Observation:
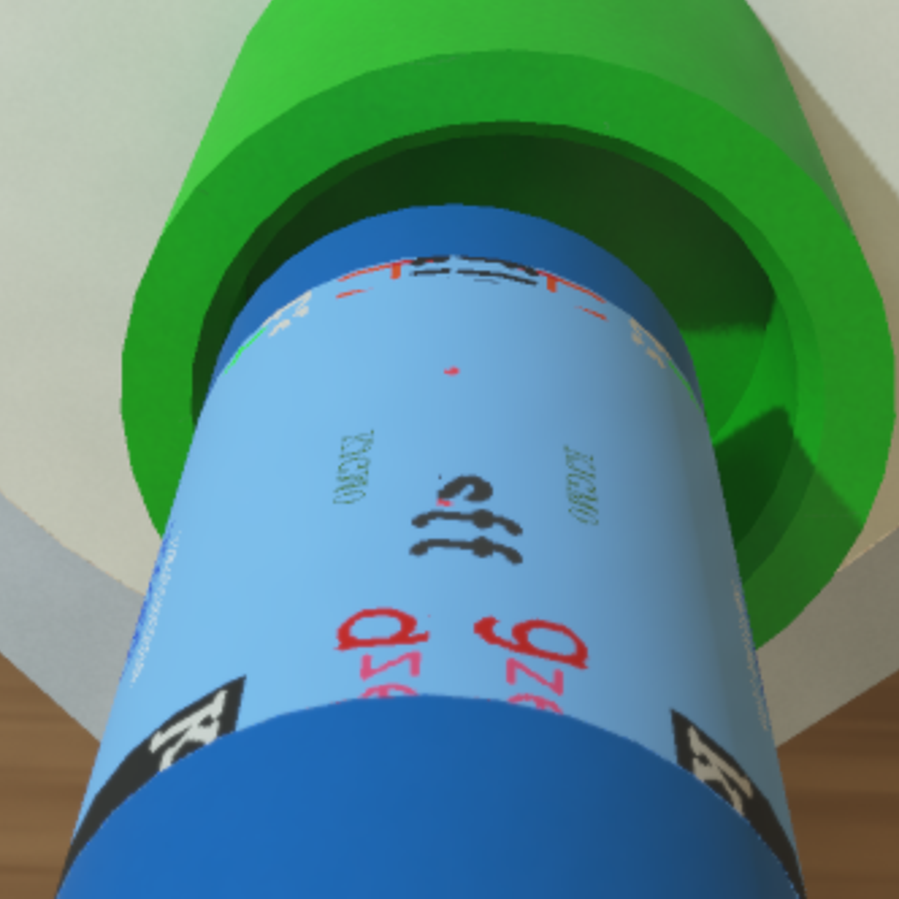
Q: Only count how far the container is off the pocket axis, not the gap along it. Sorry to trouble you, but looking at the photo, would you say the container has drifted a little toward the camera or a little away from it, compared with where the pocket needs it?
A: toward

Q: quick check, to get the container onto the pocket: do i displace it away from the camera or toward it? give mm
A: away from the camera, 2.1 mm

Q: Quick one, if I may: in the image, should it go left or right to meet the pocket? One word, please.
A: right

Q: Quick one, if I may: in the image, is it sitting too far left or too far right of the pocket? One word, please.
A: left

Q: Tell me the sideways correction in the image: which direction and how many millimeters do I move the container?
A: Right, 4.4 mm
